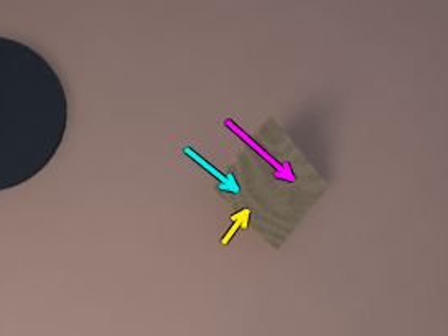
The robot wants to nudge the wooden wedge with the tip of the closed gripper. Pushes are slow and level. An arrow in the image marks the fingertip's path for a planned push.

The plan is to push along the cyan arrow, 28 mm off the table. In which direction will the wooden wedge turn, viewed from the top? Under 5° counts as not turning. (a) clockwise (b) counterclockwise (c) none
b
